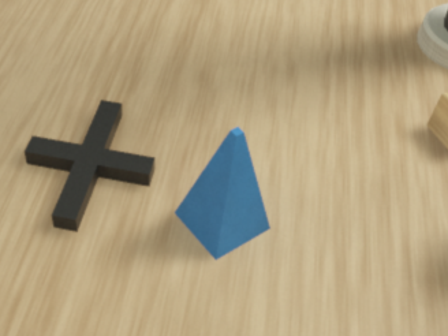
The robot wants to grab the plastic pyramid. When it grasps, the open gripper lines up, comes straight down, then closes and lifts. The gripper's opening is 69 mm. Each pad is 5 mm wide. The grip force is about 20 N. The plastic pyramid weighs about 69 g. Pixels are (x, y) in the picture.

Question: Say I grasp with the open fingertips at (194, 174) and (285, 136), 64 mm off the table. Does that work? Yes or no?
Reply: Yes
